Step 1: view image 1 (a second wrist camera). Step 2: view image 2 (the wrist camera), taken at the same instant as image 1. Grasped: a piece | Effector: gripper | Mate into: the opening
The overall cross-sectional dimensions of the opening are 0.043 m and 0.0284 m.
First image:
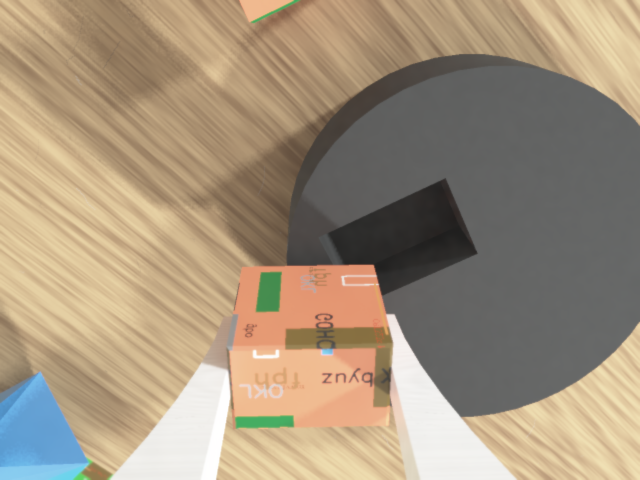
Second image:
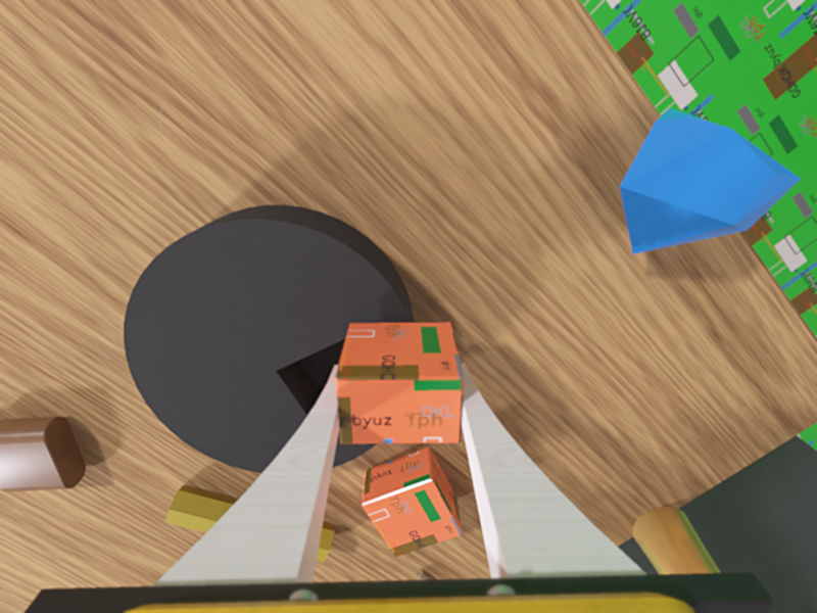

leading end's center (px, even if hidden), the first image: [308, 300]
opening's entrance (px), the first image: [398, 245]
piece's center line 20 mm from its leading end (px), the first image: [309, 336]
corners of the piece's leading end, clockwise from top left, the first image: [245, 268], [370, 266], [367, 331], [249, 333]
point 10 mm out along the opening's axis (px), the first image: [404, 259]
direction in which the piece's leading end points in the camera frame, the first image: [-0.03, -0.41, 0.91]
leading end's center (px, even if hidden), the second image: [400, 350]
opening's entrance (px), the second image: [334, 376]
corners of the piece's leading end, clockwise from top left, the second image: [352, 324], [448, 323], [446, 375], [355, 376]
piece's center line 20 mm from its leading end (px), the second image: [400, 375]
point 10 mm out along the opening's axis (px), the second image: [331, 389]
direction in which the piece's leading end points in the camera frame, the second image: [-0.01, -0.37, 0.93]
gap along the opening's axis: 6.3 mm
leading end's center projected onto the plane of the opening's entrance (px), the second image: [400, 343]
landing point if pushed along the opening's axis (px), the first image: [308, 291]
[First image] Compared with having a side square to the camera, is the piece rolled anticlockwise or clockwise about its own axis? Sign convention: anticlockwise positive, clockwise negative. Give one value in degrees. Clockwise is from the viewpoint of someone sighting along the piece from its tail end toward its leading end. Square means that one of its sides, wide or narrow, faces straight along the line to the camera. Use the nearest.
-1
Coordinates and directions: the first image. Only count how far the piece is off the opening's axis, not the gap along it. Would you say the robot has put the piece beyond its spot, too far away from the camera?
Yes
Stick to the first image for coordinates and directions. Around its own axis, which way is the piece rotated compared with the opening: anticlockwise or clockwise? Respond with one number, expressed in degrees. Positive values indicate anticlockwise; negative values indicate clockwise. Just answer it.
-26
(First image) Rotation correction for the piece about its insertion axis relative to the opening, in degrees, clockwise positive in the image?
-26
